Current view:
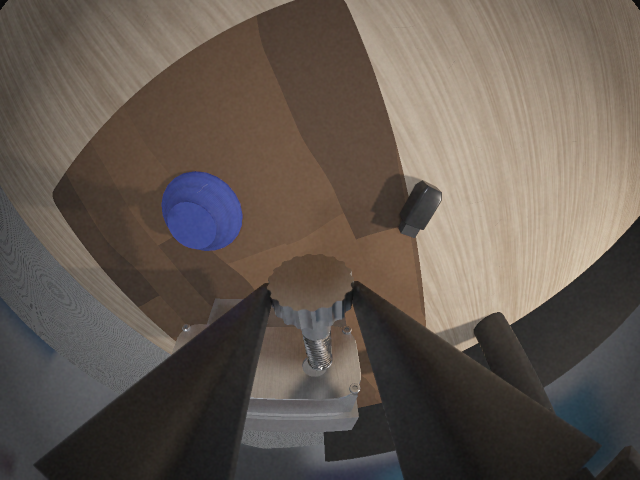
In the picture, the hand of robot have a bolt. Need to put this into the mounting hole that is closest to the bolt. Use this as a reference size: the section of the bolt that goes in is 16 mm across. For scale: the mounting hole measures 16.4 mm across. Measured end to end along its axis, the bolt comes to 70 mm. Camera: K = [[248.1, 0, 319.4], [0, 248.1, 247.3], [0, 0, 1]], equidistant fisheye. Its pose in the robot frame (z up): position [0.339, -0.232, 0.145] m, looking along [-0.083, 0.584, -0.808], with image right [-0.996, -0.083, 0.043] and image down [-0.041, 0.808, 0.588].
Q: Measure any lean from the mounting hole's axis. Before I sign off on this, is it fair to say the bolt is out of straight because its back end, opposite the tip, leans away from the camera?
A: Yes

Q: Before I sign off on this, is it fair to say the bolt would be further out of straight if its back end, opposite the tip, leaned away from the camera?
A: Yes

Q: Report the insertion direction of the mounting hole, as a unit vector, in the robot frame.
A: [-0.08, 1.00, 0.00]

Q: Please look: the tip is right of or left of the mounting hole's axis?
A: Right

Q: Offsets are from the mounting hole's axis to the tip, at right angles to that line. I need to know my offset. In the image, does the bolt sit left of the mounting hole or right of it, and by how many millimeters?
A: Right of it, 3 mm

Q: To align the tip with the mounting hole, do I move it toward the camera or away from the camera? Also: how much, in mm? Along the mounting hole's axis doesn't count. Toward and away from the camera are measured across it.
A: Toward, 1 mm

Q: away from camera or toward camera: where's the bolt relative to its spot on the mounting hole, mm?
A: away from camera, 1 mm

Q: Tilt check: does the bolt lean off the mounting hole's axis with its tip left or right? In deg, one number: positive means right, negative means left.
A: 4

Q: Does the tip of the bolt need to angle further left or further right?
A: Further left
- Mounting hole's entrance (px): (314, 365)
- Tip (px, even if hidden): (320, 360)
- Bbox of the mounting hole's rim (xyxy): [302, 354, 327, 376]
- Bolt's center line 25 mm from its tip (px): (317, 338)
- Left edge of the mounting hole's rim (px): (302, 365)
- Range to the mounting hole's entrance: 16.6 cm
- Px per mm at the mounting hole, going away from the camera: 1.3
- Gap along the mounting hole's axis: 4 mm
